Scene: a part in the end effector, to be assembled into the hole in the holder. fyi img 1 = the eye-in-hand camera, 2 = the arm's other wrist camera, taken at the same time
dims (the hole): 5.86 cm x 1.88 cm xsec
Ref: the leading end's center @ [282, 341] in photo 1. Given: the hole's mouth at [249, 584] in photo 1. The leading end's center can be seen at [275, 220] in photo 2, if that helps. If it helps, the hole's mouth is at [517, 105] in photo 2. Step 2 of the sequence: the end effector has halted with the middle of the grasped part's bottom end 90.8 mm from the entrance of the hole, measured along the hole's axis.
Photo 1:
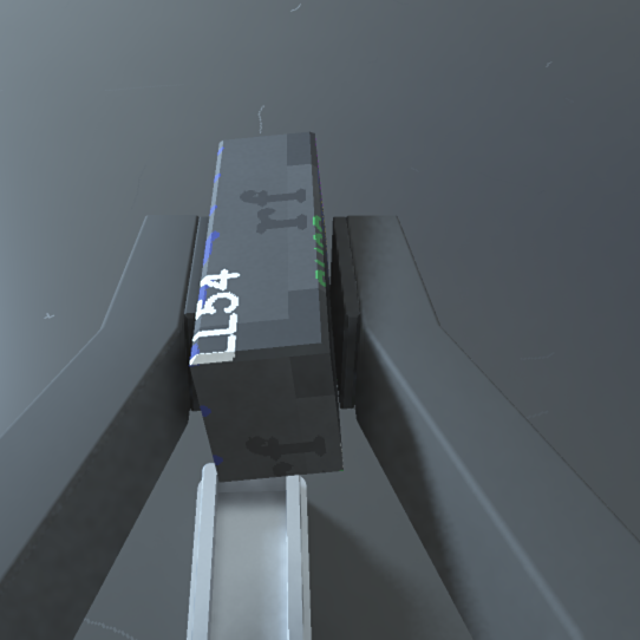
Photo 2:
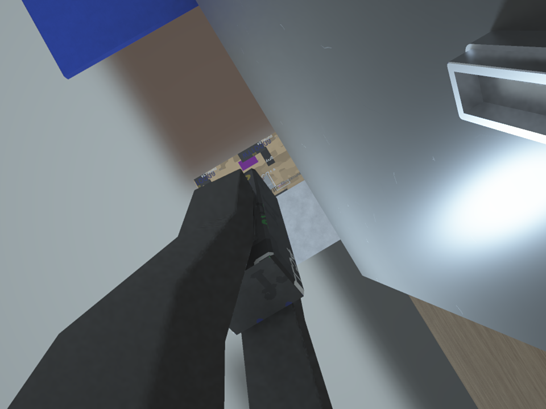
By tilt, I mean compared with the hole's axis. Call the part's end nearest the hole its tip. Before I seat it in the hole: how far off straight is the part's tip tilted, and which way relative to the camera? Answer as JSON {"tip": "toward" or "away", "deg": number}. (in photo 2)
{"tip": "toward", "deg": 12}
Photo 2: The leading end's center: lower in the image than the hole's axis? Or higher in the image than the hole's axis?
higher
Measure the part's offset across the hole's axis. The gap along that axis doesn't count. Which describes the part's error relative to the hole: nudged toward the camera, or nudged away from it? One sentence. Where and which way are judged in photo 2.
It's nudged toward the camera.
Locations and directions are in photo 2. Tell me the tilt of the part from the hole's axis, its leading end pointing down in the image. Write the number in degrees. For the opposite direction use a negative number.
-1
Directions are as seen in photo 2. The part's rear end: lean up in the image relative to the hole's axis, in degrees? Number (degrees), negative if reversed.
-1
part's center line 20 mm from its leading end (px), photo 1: [267, 247]
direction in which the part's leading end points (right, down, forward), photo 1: [0.09, 0.82, 0.56]
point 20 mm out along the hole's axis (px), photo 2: [467, 134]
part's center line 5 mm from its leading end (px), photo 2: [263, 228]
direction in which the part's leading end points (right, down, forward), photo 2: [0.83, -0.53, -0.17]
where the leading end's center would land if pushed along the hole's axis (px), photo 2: [506, 84]
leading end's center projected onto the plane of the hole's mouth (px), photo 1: [279, 570]
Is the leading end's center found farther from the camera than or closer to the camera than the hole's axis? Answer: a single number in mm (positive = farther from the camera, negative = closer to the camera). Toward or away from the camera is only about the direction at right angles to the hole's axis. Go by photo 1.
3.0
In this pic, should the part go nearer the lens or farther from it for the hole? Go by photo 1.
Nearer
